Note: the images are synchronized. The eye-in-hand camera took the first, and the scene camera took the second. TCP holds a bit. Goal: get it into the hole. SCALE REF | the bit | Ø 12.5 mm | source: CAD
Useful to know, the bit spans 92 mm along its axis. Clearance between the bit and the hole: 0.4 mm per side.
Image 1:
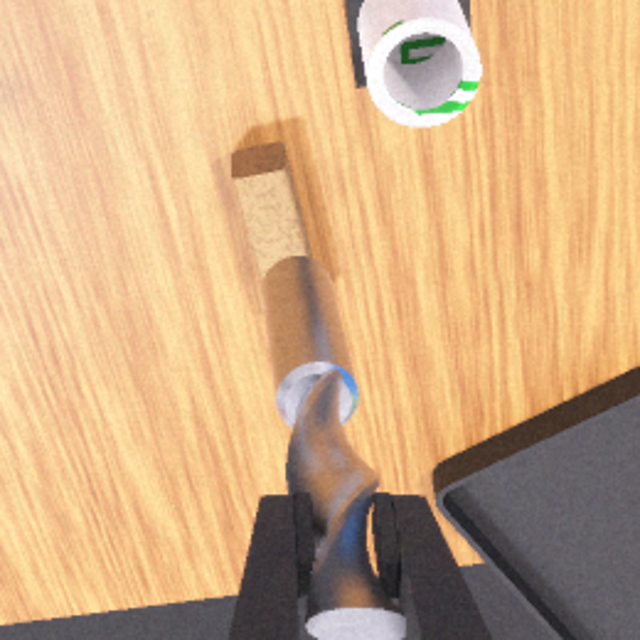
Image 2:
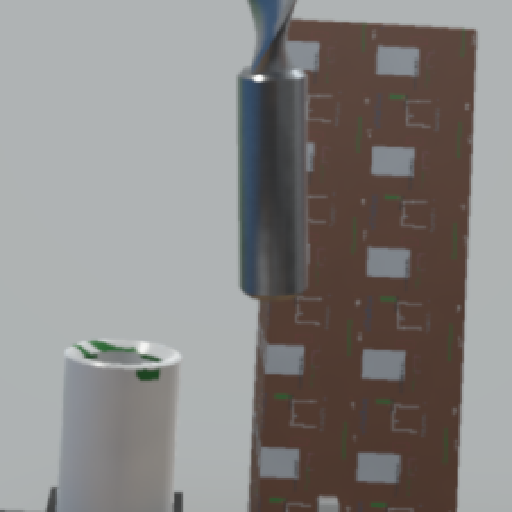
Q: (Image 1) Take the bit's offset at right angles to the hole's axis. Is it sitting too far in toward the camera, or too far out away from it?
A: Too far out away from it

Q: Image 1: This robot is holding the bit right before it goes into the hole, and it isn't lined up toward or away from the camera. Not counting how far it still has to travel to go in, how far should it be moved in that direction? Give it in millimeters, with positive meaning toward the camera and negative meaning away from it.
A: +33.7 mm

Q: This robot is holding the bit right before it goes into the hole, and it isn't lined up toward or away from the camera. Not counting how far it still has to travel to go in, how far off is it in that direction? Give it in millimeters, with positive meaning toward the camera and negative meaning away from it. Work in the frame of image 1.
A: -33.7 mm

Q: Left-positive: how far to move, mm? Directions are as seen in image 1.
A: -26.2 mm

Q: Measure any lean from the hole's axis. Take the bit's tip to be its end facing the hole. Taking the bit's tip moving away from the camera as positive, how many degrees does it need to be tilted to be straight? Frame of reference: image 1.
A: -4°

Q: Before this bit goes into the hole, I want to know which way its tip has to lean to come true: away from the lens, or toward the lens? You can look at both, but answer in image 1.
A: Toward the lens

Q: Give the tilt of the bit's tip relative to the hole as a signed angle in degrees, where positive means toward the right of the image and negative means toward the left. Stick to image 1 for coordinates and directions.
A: -4°

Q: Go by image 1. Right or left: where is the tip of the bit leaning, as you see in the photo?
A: left
